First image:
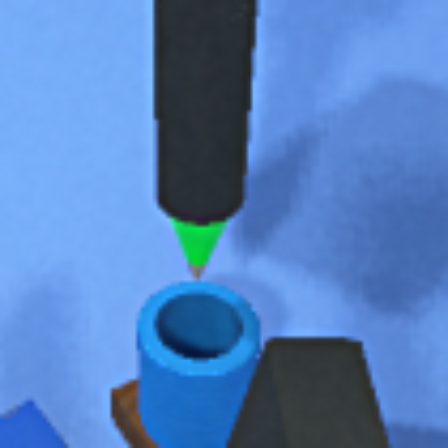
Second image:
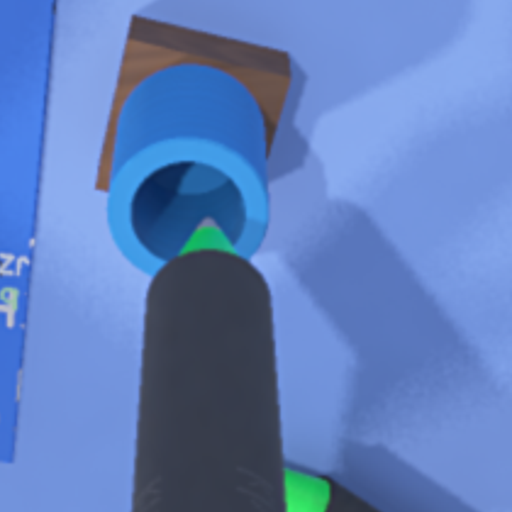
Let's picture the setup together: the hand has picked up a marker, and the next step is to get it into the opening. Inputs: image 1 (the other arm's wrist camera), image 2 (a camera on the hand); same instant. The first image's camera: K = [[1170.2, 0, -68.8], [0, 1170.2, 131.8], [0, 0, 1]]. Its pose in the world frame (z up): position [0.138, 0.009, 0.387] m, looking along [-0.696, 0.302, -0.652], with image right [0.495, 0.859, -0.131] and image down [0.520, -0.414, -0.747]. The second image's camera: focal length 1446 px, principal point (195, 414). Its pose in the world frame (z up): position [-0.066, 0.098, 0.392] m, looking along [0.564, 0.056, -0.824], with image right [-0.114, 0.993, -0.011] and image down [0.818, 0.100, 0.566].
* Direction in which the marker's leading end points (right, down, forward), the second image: [0.01, -0.57, 0.82]

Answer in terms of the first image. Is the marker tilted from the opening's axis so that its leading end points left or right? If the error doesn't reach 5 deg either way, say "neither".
neither
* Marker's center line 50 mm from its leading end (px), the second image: (209, 438)
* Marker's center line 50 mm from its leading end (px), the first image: (203, 69)

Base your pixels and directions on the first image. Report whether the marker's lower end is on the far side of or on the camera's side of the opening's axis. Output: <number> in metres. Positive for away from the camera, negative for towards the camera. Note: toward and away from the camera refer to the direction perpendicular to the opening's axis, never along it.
0.0044
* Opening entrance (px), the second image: (188, 214)
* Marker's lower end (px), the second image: (208, 223)
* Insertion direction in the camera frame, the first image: [0.13, 0.75, 0.65]
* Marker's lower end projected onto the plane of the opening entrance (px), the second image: (208, 193)
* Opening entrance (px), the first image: (198, 325)
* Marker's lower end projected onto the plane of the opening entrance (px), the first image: (196, 307)
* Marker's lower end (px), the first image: (196, 276)
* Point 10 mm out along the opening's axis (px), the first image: (199, 290)
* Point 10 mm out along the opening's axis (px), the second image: (187, 248)

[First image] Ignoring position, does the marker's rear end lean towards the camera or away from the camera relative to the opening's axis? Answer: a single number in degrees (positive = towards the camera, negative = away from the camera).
-0.1

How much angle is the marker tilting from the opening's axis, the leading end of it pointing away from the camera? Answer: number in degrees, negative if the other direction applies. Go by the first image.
-0.1

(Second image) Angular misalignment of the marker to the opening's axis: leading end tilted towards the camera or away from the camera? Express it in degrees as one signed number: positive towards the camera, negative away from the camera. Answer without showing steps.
0.1

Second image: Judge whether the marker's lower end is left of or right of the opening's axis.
Right
